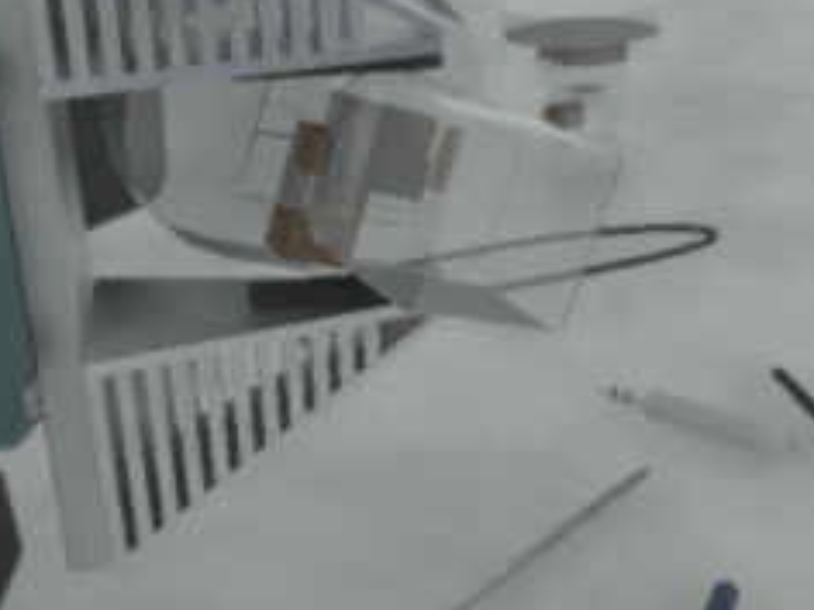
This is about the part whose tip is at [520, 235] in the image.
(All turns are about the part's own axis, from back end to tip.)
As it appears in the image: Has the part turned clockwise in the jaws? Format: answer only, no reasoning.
yes

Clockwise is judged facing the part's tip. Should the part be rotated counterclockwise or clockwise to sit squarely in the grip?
counterclockwise

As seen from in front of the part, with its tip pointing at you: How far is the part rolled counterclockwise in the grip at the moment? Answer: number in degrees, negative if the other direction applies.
-21

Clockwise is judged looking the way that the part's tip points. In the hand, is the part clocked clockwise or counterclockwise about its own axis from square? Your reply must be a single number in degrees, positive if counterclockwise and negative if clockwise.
21
